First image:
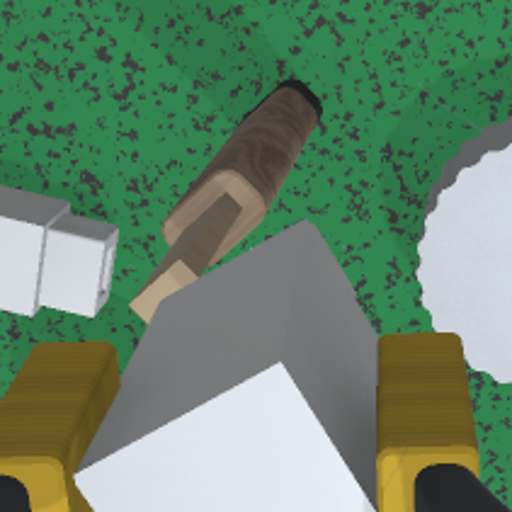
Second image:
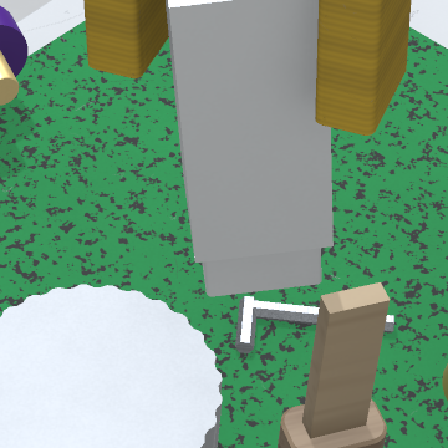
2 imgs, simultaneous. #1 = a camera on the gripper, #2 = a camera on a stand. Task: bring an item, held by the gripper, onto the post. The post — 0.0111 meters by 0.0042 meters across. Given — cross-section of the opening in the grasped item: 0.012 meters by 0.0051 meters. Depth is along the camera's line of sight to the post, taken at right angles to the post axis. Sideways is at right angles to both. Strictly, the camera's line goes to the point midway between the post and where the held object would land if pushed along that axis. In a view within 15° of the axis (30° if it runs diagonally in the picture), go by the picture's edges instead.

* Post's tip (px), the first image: (163, 292)
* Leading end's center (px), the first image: (277, 290)
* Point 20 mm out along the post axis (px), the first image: (127, 345)
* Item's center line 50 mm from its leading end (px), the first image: (247, 425)
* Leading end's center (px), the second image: (259, 263)
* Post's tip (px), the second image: (355, 297)
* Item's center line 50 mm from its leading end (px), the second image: (246, 48)
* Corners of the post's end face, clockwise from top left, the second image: (320, 295), (380, 282), (390, 300), (329, 313)
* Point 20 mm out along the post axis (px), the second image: (369, 216)
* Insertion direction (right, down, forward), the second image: [-0.02, 0.75, 0.66]
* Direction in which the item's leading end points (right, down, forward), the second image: [0.10, 0.73, 0.68]
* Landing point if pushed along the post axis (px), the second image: (259, 268)
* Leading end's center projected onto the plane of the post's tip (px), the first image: (278, 287)

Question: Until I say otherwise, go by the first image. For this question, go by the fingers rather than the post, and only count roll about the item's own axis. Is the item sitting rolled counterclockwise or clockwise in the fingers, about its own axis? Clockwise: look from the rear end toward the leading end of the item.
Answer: Counterclockwise

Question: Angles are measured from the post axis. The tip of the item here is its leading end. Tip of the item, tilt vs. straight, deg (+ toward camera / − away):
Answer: -6°

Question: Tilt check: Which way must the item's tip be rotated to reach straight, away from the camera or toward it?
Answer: The tip must be rotated 6° toward the camera.

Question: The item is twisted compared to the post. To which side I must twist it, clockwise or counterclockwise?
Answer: Counterclockwise

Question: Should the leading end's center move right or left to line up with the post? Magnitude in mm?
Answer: Left, 14.2 mm

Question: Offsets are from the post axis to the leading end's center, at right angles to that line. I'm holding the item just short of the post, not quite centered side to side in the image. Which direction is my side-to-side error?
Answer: Rightward.

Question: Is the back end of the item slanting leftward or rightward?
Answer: It slants rightward.

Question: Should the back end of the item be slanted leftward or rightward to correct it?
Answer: It should be slanted leftward.

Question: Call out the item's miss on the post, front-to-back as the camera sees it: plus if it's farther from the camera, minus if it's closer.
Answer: -9.6 mm

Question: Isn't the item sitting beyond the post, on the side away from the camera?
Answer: No
